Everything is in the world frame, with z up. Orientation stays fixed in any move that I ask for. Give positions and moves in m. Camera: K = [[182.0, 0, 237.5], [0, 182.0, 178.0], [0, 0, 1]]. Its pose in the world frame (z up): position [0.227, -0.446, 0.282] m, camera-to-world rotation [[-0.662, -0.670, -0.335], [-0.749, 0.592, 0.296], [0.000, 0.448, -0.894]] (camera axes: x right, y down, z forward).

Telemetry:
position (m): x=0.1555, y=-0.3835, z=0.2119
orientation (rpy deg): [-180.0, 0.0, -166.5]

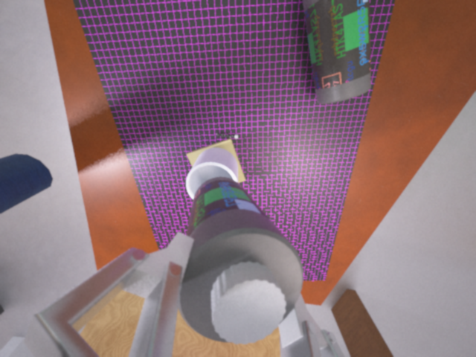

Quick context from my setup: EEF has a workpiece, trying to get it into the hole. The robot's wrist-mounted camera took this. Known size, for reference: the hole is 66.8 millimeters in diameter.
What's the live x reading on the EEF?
0.1555
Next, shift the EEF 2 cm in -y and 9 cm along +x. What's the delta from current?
x=0.0900, y=-0.0200, z=0.0000
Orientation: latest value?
[-180.0, 0.0, -166.5]
